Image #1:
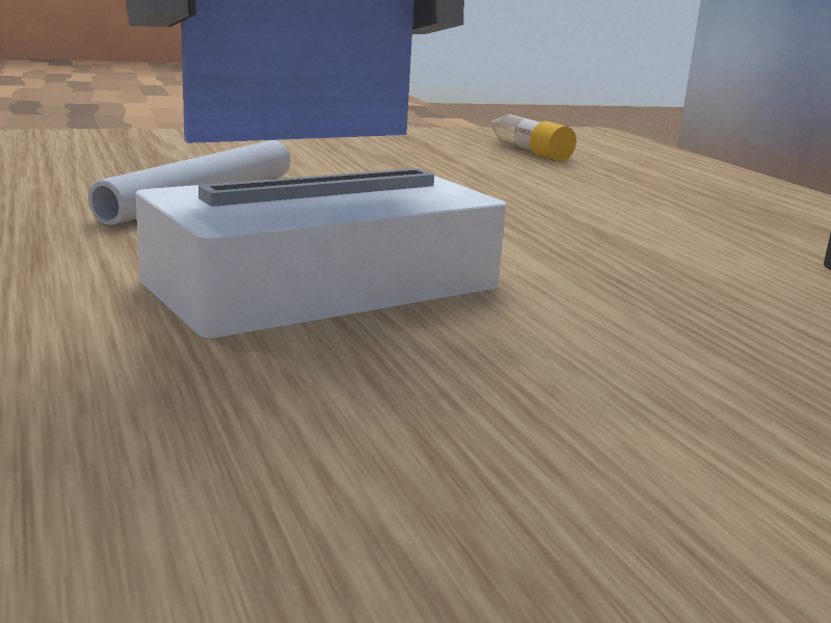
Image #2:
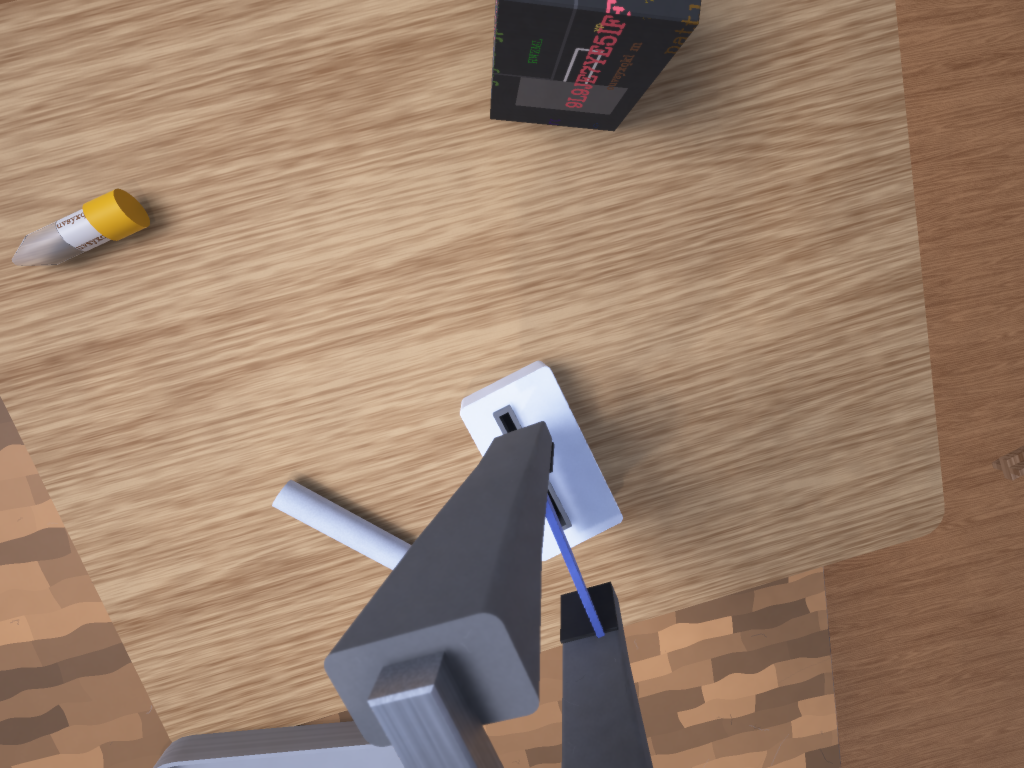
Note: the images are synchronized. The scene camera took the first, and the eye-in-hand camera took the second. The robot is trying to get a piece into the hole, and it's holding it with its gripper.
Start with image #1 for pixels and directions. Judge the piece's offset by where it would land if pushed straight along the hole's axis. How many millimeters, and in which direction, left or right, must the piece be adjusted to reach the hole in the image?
6 mm, right
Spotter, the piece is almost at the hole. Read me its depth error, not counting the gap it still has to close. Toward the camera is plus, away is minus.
+4 mm
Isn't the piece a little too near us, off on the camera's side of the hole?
Yes
